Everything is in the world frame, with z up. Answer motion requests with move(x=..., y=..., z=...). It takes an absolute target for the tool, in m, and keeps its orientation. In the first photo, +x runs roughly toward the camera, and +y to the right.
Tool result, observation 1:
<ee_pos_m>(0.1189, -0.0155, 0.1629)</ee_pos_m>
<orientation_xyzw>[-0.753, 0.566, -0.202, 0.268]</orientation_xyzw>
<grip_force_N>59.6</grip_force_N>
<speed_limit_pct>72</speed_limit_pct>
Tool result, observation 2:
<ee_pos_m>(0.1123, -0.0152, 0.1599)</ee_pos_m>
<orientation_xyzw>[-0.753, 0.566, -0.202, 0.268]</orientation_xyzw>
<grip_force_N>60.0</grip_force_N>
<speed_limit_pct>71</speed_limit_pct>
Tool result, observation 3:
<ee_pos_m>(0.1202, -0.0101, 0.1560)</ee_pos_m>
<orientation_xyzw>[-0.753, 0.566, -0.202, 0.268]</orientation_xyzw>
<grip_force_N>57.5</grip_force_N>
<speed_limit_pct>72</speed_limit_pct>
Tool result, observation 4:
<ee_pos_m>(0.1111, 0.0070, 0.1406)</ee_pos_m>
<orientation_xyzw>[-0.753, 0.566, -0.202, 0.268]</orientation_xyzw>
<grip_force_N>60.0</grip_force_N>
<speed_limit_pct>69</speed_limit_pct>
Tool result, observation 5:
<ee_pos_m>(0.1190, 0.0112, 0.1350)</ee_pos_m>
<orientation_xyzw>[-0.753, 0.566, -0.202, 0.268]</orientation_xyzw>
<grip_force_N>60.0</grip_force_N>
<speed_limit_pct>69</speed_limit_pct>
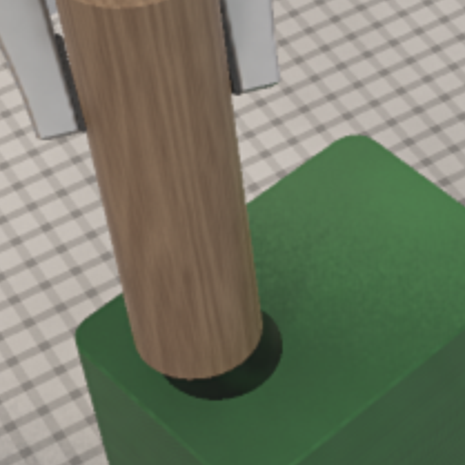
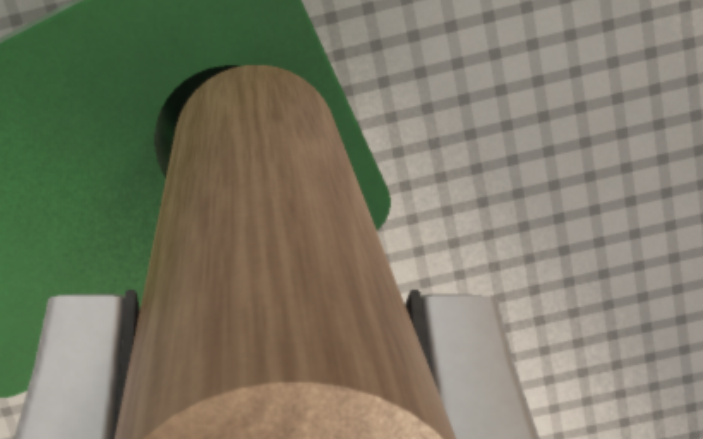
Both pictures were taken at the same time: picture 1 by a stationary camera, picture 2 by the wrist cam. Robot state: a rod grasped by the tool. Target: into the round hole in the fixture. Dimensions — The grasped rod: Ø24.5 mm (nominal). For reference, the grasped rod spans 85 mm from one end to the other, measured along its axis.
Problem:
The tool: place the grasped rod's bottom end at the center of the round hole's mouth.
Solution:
move(x=0.1159, y=0.0142, z=0.1244)
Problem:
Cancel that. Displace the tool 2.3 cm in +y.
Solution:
move(x=0.1190, y=0.0342, z=0.1350)
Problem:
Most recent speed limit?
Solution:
69%
